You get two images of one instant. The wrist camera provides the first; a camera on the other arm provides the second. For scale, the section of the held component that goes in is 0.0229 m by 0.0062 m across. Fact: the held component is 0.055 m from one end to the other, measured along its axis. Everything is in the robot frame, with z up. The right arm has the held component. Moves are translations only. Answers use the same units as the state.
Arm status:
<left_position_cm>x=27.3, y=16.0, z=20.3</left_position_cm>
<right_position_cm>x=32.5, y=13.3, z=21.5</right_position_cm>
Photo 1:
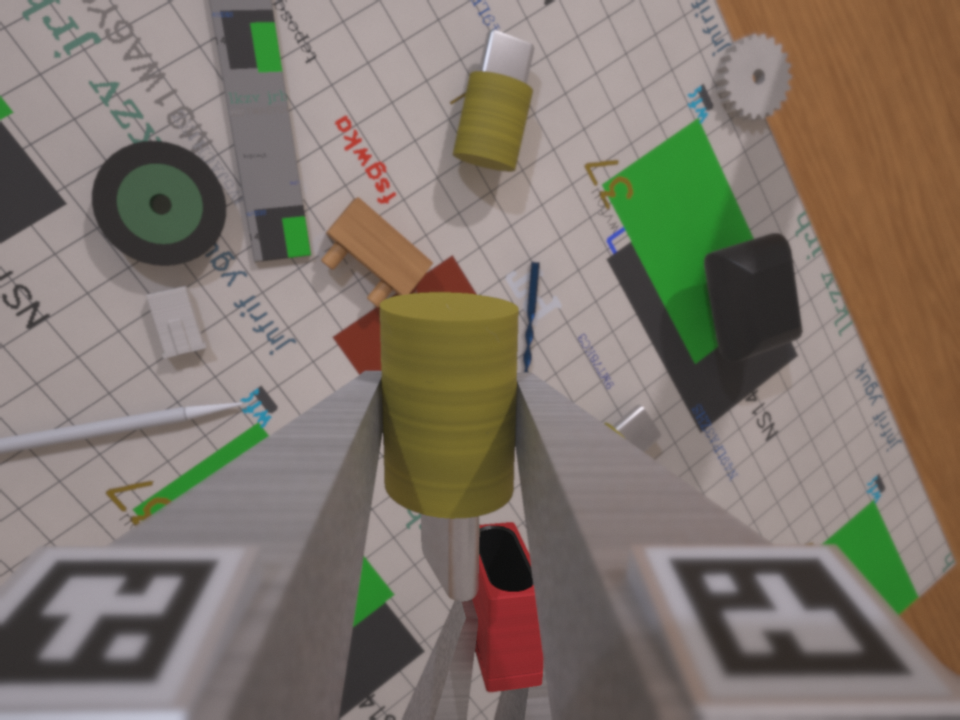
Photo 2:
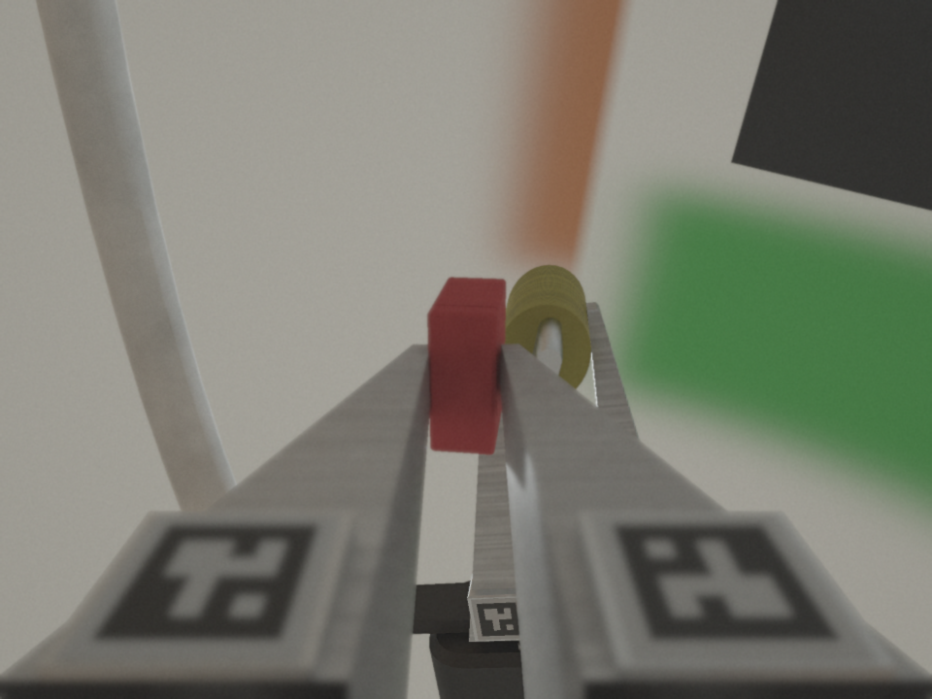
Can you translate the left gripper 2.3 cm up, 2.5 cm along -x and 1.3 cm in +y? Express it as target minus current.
x=-2.5, y=1.3, z=2.3
